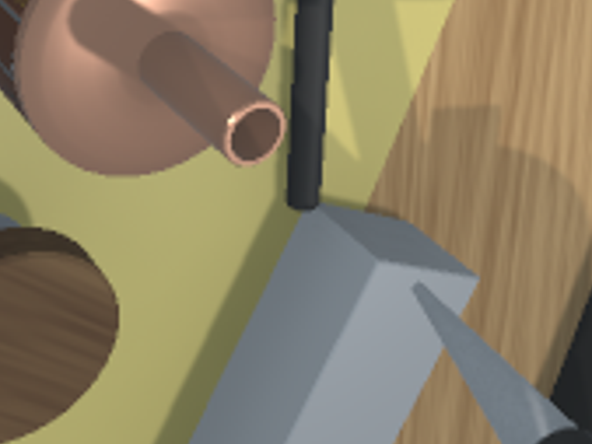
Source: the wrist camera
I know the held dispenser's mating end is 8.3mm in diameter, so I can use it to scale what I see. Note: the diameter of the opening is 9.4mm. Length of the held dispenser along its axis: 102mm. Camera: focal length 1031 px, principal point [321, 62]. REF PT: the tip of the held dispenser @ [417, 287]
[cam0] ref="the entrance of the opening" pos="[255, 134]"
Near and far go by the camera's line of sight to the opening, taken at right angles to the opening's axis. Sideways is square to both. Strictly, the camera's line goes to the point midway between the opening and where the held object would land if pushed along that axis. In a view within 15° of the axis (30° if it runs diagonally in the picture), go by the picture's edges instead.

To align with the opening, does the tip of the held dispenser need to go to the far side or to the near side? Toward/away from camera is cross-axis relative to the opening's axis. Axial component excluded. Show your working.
Tip at [417, 287], opening at [255, 134]
Gap along the axis ≈ 40.4 mm
Pushed straight in, it lands at [258, 151]
Its miss has a component of 12.8 px to the far side
Scale that way ≈ 4.61 px/mm
Offset = 12.8 / 4.61 = 2.8 mm
Answer: near side
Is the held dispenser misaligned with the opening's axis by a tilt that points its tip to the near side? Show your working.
If it were straight, the held dispenser would be seen about 54° from end-on
It's seen about 51° from end-on
Its tail end leans 54 - 51 = 3° to the near side, so its tip points to the far side
Answer: no
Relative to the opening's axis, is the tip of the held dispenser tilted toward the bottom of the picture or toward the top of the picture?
up
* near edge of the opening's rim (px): [239, 120]
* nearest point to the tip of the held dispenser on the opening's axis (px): [416, 268]
